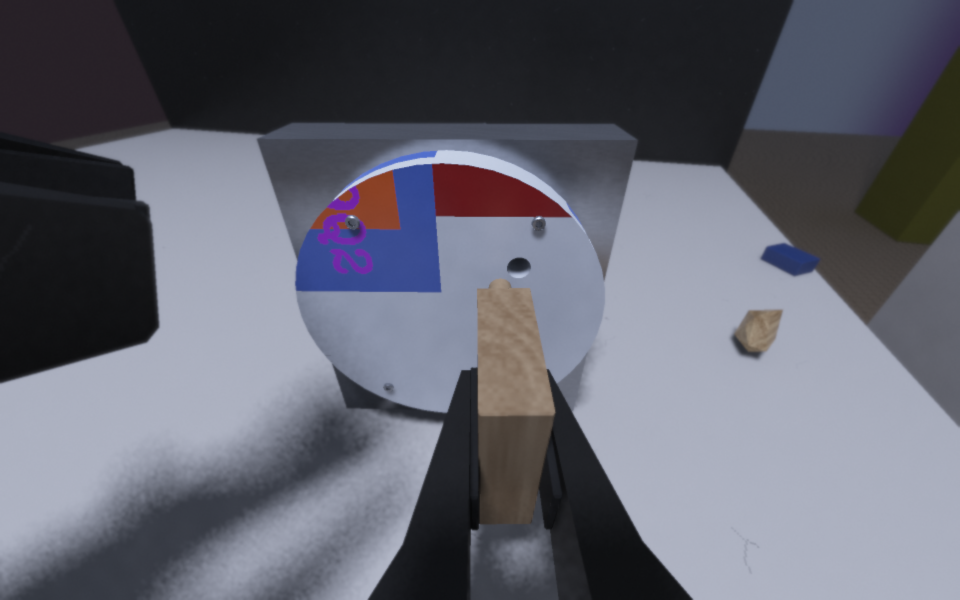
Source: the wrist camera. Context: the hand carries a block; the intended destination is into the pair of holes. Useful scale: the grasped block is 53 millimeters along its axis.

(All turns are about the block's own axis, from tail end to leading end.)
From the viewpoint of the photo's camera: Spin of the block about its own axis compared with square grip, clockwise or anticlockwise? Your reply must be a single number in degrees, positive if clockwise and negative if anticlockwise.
0
